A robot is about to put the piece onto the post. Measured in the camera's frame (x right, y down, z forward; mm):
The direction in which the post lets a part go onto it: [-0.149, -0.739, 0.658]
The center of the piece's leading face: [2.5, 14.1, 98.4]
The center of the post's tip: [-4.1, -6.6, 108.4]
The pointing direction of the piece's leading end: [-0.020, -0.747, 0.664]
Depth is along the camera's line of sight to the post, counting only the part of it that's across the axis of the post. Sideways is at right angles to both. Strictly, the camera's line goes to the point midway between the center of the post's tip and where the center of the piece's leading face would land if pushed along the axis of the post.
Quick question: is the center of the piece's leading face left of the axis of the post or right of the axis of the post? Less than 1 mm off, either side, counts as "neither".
Right

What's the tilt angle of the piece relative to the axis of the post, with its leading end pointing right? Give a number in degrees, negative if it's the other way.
7

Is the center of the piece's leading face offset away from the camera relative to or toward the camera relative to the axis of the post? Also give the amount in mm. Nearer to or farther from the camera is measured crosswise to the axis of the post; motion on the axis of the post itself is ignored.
Away, 6.6 mm
